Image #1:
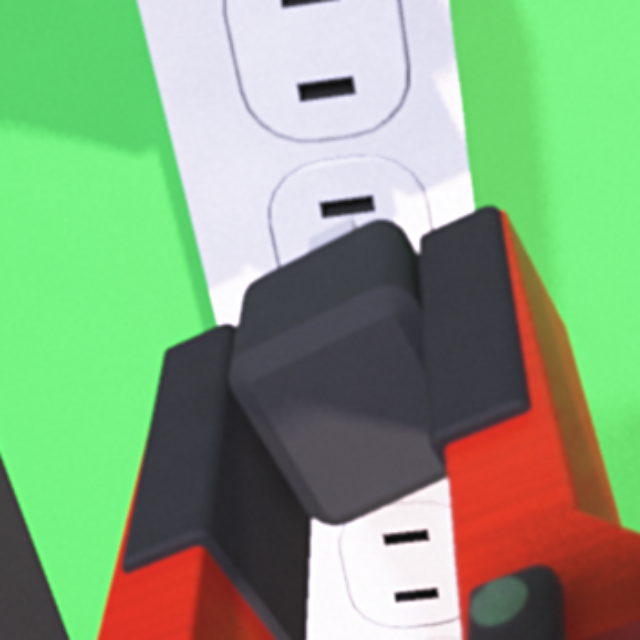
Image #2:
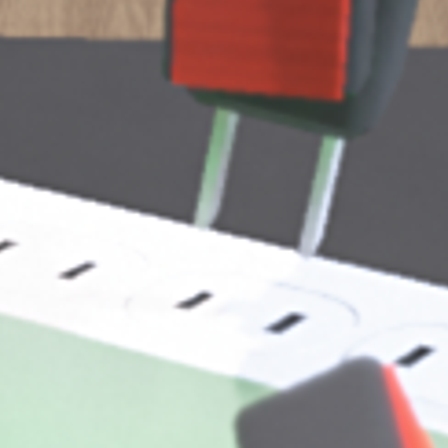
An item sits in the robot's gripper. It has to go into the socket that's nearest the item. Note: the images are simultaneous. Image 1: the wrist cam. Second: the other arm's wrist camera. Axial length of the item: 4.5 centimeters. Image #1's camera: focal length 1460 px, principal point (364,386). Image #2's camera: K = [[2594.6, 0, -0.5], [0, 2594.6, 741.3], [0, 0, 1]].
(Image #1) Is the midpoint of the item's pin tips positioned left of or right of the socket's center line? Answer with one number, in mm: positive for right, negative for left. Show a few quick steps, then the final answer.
Leading end at (355,272), socket at (354,247)
Gap along the axis ≈ 10.2 mm
Pushed straight in, it lands at (356,233)
Its miss has a component of 1.4 px right
Scale that way ≈ 7.27 px/mm
Offset = 1.4 / 7.27 = 0.2 mm
Answer: 0.2
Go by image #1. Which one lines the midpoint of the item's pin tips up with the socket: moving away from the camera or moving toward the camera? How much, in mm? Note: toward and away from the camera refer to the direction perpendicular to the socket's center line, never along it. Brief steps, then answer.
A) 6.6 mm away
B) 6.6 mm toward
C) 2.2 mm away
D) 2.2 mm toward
Image #1: leading end at (355,272), socket at (354,247)
Image #2: leading end at (257,235), socket at (240,311)
Let g be the gap along the axis, d the offset away from image #1's camera, and s the offset to the right in image #1
s ≈ 0.2 mm
In image #1 it looks 3.2 mm out along the axis: 0.5 g + 0.87 d = 3.2
In image #2 it looks 8.9 mm out along the axis: 0.93 g + 0.23 d - 0.28 s = 8.9
Solving: g = 10.2 mm, d = -2.2 mm
Answer: C
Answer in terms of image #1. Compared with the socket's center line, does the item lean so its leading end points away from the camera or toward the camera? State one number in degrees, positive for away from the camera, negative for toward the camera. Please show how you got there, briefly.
Leading end at (355,272)
30 mm back along its center line: (358,363)
If it were straight, that would be at (354,407)
The difference has a component of 41.0 px toward the camera
At about 7.17 px/mm, that's 41.0 / 7.17 = 5.7 mm
Its back end leans asin(5.7 / 30) = 11° that way, so its leading end points away from the camera
Answer: 11
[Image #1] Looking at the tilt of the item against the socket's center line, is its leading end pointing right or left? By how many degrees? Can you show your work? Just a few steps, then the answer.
Leading end at (355,272)
30 mm back along its center line: (358,363)
If it were straight, that would be at (354,407)
The difference has a component of 3.9 px right
At about 8.79 px/mm, that's 3.9 / 8.79 = 0.4 mm
Its back end leans asin(0.4 / 30) = 1° that way, so its leading end points left
Answer: left, 1°
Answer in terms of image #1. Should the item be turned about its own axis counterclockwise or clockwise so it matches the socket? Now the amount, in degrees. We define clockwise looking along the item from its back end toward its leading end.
clockwise, 19°
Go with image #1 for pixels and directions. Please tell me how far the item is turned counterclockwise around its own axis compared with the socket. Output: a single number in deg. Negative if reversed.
19
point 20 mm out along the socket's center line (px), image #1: (353,326)
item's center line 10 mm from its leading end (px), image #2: (273,159)
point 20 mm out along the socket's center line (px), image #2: (248,150)
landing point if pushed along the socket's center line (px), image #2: (252,316)
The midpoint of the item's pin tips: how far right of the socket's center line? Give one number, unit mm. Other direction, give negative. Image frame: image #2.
1.5
